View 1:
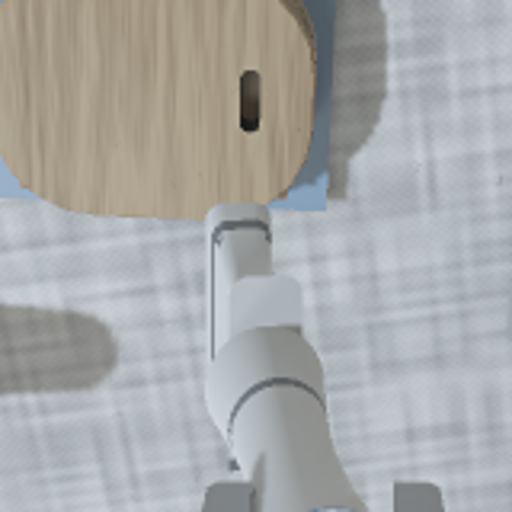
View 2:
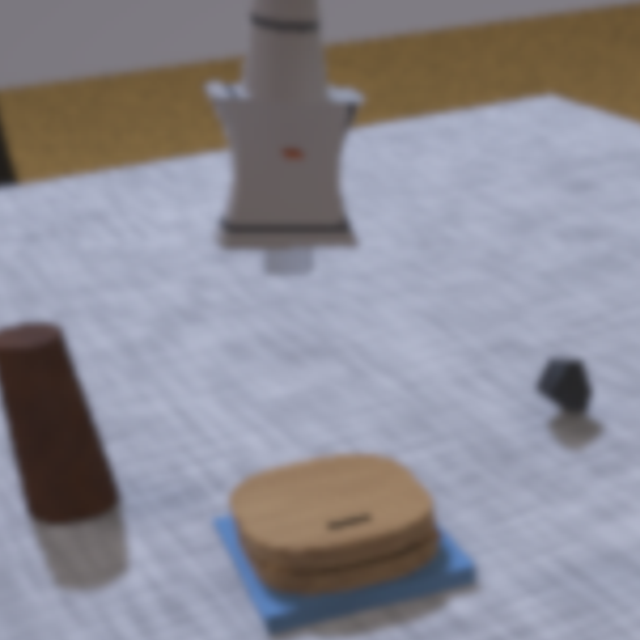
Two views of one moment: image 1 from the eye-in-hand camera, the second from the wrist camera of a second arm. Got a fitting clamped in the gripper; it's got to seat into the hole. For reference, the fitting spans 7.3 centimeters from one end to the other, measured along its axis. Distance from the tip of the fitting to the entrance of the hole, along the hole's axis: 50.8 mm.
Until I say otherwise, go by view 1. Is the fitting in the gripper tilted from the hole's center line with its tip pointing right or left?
left
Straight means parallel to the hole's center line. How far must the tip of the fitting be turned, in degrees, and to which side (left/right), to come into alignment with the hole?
9 degrees, right
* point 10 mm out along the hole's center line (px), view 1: (247, 128)
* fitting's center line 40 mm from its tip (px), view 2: (285, 31)
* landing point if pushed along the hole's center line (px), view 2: (332, 525)
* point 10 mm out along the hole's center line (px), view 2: (341, 476)
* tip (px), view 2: (286, 272)
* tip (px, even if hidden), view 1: (233, 287)
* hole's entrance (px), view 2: (349, 521)
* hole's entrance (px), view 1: (250, 101)
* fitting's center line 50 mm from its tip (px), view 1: (290, 467)
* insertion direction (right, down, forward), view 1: [0.00, -0.53, 0.85]
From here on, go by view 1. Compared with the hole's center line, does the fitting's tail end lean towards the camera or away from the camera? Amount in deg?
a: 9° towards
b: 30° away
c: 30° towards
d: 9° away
a
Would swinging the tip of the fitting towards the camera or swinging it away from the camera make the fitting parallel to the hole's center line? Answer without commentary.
towards
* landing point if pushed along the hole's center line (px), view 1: (249, 124)
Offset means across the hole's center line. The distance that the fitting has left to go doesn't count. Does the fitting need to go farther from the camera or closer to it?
Closer to the camera, by 3.6 mm.
